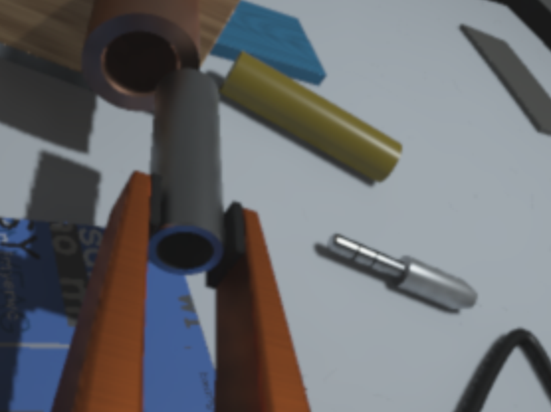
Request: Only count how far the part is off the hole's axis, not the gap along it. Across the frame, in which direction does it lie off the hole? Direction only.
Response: right
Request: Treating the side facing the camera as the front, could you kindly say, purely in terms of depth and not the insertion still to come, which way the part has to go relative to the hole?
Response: Toward the front
